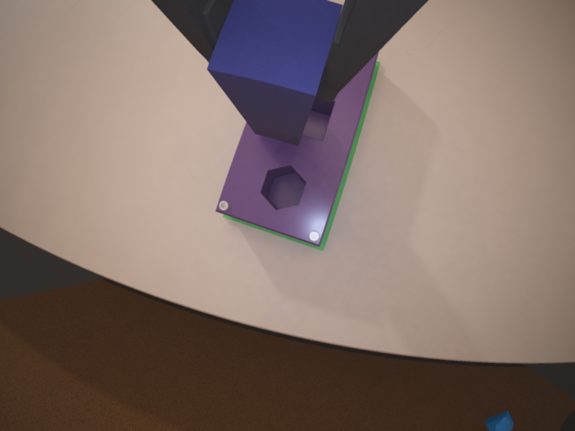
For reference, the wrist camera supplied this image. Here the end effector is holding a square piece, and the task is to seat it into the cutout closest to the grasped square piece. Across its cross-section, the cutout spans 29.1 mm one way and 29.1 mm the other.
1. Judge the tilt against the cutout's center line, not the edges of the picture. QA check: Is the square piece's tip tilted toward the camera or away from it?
The tip is tilted 11° away from the camera.

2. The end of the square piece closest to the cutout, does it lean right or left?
It leans left.

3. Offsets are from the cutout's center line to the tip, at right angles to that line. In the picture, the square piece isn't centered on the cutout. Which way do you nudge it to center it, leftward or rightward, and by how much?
Rightward, 16.4 mm

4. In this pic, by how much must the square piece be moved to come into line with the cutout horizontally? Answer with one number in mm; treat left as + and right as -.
-16.4 mm

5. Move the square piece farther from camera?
Yes
